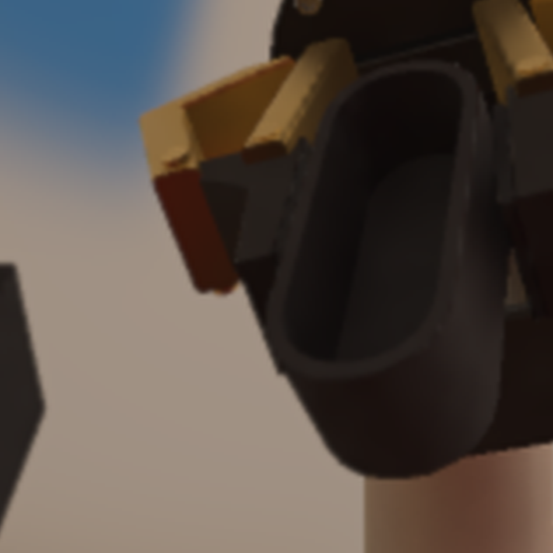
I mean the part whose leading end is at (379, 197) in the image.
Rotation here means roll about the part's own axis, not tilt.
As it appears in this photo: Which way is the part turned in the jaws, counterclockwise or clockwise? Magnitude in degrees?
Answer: 10° clockwise
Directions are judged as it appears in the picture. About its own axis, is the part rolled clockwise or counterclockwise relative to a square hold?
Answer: clockwise
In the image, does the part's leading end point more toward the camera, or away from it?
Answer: toward
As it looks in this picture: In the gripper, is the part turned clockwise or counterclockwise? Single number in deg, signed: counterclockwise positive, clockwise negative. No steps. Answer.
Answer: -10
